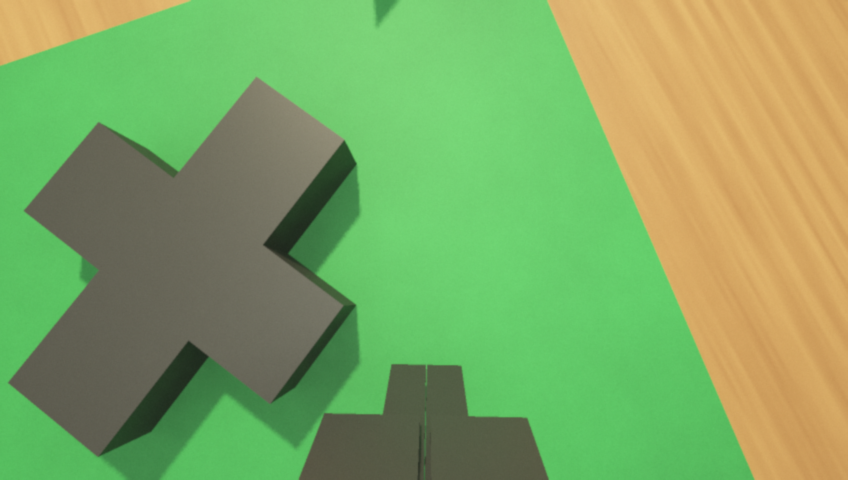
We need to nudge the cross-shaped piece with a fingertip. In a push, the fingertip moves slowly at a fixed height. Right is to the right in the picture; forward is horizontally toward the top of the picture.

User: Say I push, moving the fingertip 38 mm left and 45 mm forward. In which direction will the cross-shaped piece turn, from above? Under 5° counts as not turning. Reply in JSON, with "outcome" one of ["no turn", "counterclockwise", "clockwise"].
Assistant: {"outcome": "counterclockwise"}

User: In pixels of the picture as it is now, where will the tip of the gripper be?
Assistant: (288, 227)
